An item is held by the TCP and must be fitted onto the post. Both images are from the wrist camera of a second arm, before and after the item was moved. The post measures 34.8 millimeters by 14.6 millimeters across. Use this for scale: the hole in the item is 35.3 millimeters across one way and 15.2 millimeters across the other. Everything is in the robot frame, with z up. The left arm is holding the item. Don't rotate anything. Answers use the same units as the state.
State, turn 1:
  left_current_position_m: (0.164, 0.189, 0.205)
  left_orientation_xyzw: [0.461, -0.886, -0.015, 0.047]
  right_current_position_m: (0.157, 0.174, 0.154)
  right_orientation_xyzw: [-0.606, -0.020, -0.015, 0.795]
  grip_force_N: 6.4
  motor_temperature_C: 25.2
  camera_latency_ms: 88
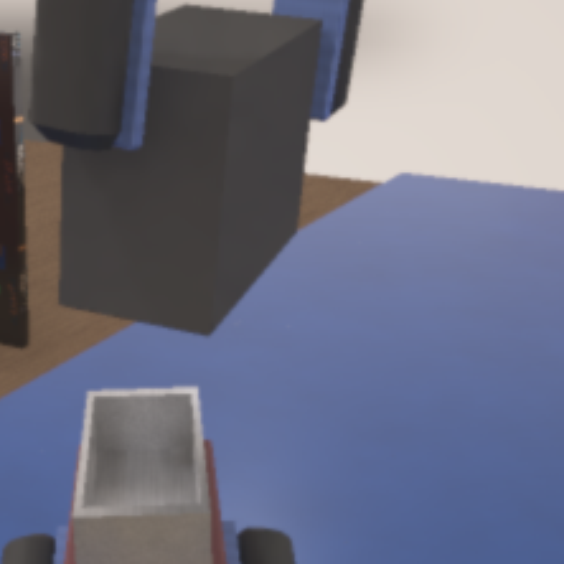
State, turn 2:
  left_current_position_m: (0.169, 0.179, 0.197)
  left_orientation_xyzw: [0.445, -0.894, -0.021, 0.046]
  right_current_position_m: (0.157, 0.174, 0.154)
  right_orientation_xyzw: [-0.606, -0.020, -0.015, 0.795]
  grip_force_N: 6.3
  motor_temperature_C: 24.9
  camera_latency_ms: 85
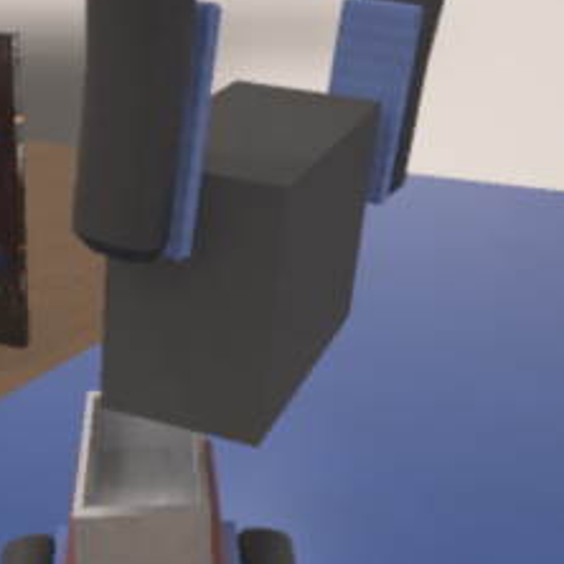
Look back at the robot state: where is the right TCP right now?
(0.157, 0.174, 0.154)
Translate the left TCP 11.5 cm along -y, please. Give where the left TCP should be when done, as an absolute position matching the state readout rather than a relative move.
(0.169, 0.064, 0.197)
